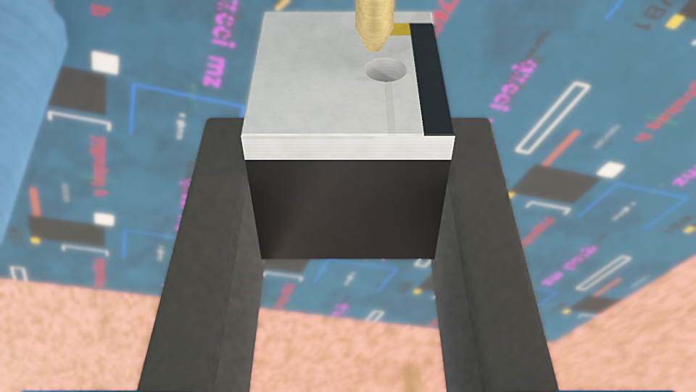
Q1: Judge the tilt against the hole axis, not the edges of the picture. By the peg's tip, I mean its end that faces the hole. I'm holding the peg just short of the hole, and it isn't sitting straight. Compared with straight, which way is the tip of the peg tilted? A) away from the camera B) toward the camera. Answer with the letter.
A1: B
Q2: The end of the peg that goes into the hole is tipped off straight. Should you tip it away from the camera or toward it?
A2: away
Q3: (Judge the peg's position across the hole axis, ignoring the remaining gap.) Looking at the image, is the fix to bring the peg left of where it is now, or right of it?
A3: The fix is to bring it right.
